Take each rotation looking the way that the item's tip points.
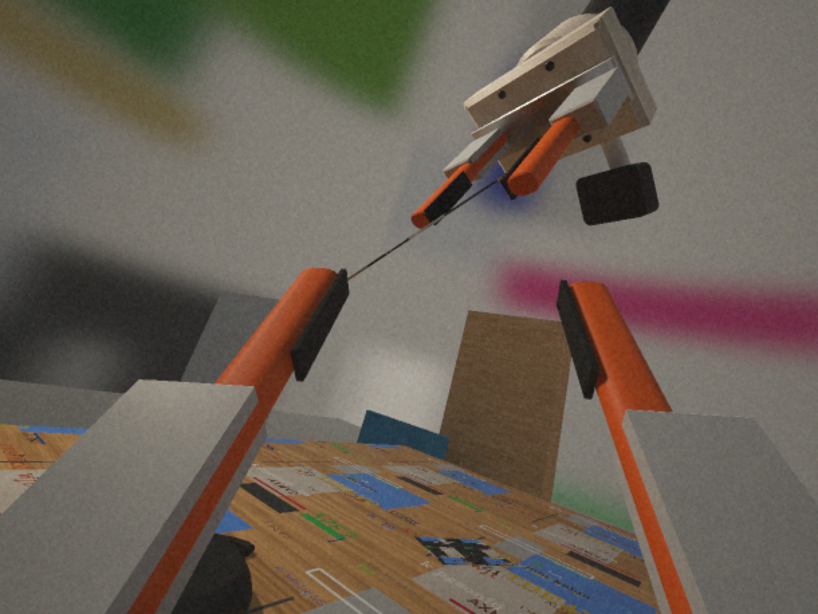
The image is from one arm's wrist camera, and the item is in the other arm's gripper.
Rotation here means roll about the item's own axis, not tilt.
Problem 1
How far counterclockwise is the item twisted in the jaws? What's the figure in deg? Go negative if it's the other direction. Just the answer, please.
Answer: -10
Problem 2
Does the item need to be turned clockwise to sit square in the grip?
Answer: No
